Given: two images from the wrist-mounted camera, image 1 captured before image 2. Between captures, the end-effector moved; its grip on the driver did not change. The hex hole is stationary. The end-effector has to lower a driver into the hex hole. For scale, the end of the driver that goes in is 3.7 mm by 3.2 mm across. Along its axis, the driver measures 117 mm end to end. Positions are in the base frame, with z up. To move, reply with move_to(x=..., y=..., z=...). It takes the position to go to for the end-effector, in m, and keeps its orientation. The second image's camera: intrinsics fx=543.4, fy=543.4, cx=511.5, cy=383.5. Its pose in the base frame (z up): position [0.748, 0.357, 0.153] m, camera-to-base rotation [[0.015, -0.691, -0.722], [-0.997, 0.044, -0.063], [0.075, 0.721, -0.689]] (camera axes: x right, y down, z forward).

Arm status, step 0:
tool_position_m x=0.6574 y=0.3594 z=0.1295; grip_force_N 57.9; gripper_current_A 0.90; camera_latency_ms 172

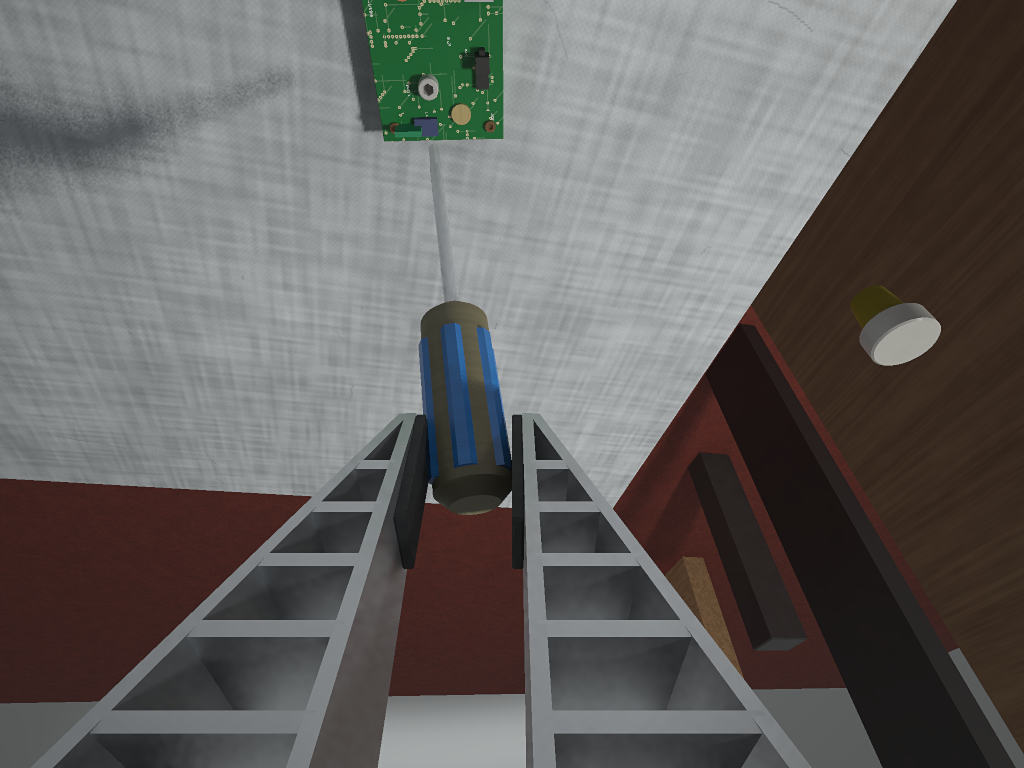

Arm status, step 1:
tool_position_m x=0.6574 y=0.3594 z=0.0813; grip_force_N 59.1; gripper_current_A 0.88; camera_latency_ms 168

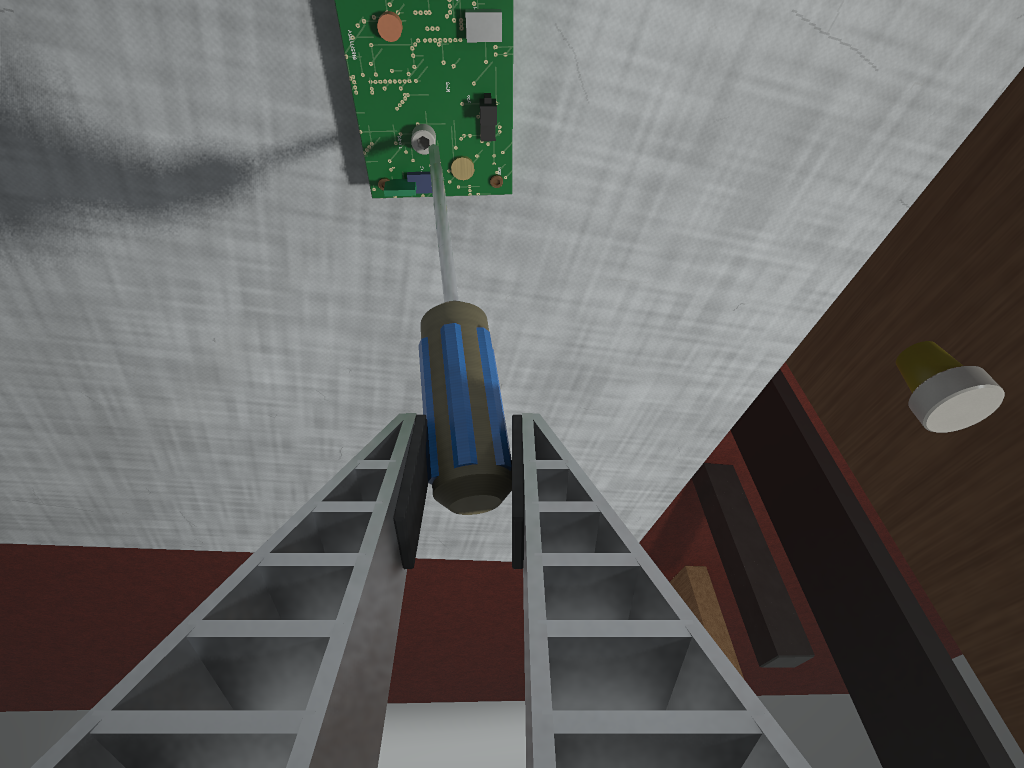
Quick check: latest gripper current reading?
0.88 A

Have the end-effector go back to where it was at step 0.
move_to(x=0.6574, y=0.3594, z=0.1295)

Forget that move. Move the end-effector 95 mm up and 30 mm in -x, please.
move_to(x=0.6274, y=0.3594, z=0.1763)
